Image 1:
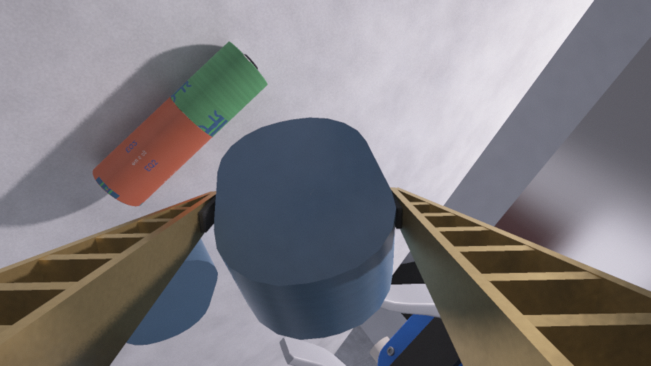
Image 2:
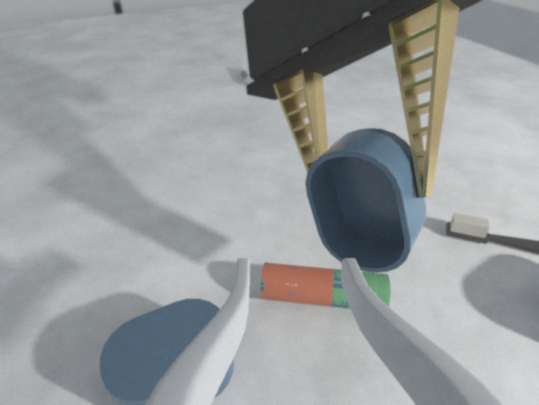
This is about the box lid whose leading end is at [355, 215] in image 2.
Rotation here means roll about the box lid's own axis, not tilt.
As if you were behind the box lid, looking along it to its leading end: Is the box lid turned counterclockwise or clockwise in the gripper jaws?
counterclockwise

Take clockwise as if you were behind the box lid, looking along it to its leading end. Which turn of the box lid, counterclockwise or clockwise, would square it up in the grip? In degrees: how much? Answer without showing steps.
clockwise, 11 deg

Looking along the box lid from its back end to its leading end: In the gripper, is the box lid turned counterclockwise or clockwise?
counterclockwise
